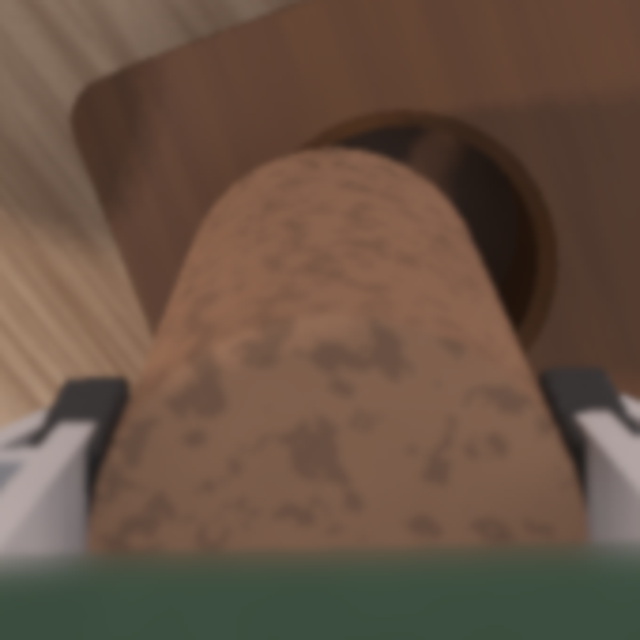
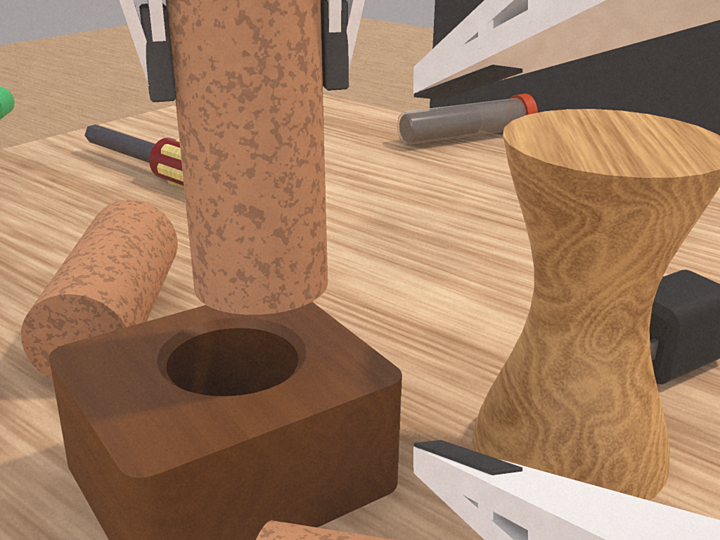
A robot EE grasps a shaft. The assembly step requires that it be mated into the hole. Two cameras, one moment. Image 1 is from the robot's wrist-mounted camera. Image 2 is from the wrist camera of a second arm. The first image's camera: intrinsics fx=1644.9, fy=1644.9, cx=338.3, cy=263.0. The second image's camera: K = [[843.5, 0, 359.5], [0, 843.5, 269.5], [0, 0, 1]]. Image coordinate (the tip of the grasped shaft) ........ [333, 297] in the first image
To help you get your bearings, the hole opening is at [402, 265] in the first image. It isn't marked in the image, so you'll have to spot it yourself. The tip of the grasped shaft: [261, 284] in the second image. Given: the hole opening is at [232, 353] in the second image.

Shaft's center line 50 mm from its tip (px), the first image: [336, 451]
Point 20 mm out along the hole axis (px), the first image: [408, 299]
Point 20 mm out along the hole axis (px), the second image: [227, 280]
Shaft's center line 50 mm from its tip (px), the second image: [248, 69]
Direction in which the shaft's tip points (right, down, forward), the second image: [0.01, 0.91, 0.41]
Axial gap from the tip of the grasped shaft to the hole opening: 18.0 mm
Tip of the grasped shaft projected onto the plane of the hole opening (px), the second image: [264, 349]
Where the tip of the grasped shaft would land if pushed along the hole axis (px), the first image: [334, 266]
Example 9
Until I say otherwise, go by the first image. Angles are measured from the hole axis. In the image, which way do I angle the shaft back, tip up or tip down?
Tip down
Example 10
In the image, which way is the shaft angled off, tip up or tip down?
Tip up
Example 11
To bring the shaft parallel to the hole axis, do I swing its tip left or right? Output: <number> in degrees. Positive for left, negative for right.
-0.8
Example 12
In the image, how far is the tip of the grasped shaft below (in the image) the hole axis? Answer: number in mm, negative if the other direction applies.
0.2
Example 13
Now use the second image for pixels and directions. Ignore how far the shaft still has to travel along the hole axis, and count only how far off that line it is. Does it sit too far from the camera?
Yes.
